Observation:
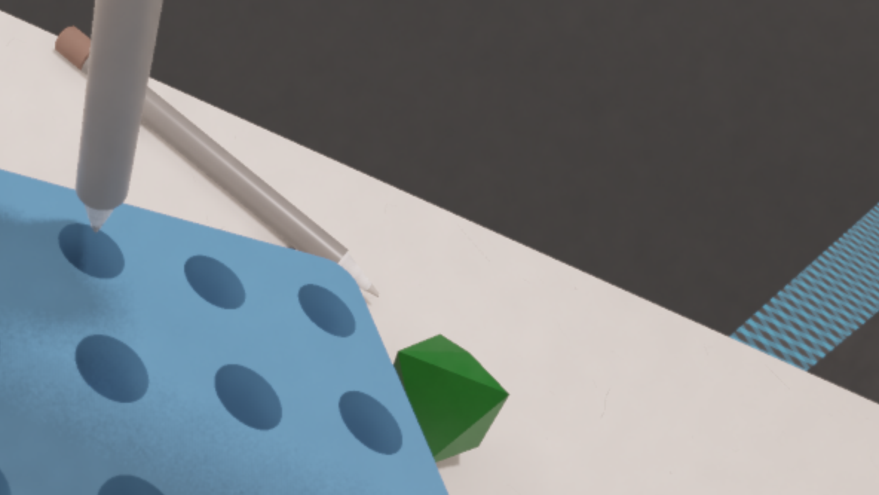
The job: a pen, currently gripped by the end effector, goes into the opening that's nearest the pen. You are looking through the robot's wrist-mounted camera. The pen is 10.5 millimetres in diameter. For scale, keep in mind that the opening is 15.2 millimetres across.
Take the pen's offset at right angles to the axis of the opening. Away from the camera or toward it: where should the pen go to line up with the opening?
Toward it

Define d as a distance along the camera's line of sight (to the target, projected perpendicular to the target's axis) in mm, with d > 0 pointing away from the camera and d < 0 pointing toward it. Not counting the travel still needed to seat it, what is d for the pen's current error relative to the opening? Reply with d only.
3.2

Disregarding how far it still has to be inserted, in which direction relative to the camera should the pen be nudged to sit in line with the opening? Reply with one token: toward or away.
toward

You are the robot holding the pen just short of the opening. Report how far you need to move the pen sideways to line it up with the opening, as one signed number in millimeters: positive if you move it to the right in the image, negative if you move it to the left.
+1.6 mm

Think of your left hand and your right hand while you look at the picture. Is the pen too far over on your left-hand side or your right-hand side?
It's too far over on the left-hand side.

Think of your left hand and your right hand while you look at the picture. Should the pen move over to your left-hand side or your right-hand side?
It should move over to the right-hand side.

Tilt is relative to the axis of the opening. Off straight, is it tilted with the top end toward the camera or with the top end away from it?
Top toward

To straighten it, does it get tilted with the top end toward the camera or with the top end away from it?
Top away

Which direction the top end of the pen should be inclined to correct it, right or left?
It should be inclined to the right.

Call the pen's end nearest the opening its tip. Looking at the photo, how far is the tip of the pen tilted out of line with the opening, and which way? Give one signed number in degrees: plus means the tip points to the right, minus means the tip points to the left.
12°
